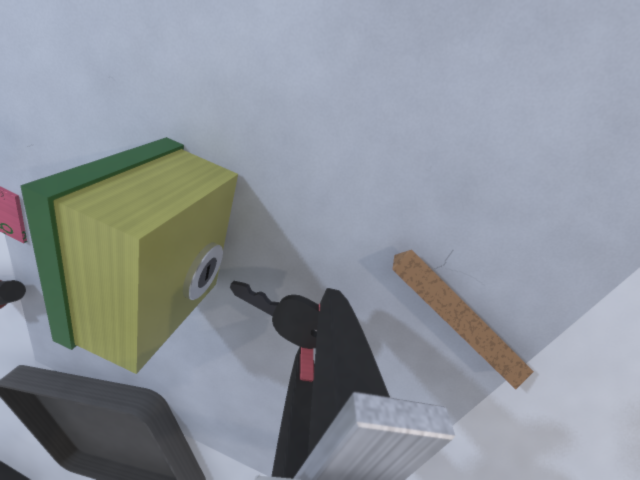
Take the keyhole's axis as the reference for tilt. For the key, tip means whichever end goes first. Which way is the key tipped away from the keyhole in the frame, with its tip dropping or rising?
rising

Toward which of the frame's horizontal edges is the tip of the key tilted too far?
Toward the top edge
